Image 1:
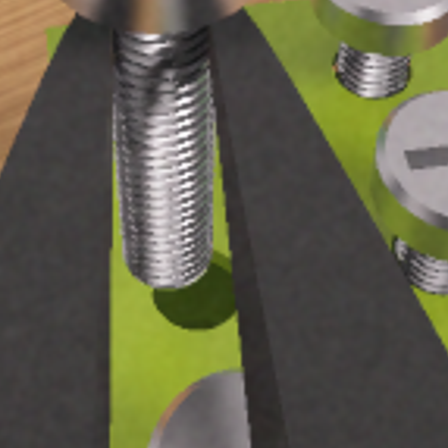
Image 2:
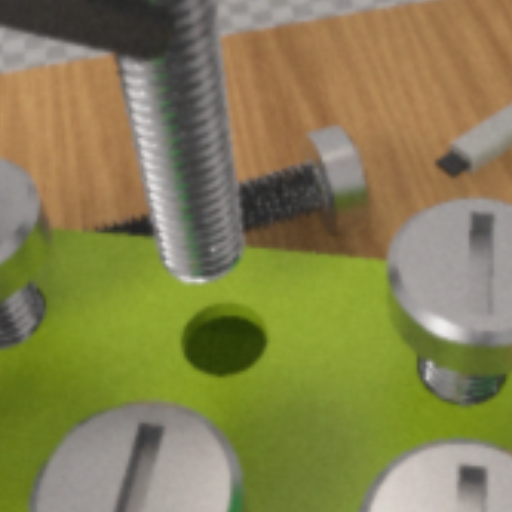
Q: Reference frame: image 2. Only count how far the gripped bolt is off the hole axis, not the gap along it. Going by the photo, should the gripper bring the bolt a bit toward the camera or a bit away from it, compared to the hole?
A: A bit toward the camera, 6.8 mm.
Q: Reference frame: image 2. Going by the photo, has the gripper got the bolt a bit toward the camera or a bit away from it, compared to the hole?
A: A bit away from the camera, 6.8 mm.
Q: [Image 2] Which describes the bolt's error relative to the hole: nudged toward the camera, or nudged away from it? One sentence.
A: It's nudged away from the camera.
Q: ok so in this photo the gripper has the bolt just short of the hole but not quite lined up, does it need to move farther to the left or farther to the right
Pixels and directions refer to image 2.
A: farther to the right
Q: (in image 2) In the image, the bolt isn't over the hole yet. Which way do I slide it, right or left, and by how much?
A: Right, 1.1 mm
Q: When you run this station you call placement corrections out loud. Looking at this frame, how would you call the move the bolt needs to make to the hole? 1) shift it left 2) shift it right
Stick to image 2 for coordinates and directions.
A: 2
